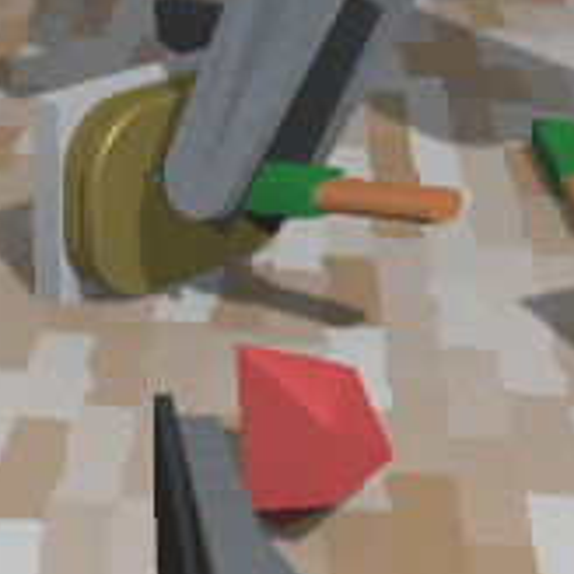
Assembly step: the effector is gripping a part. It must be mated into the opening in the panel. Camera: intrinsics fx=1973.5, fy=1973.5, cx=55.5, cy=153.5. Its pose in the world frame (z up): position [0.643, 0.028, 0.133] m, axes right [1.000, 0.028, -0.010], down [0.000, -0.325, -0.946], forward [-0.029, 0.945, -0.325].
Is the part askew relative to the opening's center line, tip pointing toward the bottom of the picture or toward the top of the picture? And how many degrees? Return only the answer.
Down, 9 deg
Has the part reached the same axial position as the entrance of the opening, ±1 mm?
Yes
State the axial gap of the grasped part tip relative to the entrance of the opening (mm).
0.3 mm
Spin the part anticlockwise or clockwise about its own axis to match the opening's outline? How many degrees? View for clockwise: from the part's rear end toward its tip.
Hard to tell from this view: probably between 4 deg clockwise and 35 deg anticlockwise. I'd look again from closer, or from another side.
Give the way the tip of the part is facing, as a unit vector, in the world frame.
[-0.72, 0.67, -0.15]
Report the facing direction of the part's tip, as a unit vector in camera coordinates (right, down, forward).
[-0.70, -0.07, 0.71]
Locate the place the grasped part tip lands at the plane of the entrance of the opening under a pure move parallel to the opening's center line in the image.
(155, 175)
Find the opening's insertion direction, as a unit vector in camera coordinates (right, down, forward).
[-0.68, -0.23, 0.70]
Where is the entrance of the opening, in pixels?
(155, 175)
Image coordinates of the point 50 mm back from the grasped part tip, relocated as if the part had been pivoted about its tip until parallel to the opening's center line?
(431, 267)
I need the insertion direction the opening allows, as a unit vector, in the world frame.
[-0.70, 0.72, 0.00]
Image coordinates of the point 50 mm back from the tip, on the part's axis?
(441, 206)
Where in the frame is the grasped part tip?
(157, 175)
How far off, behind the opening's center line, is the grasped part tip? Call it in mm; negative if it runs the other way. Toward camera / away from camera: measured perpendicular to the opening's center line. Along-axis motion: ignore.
-0.1
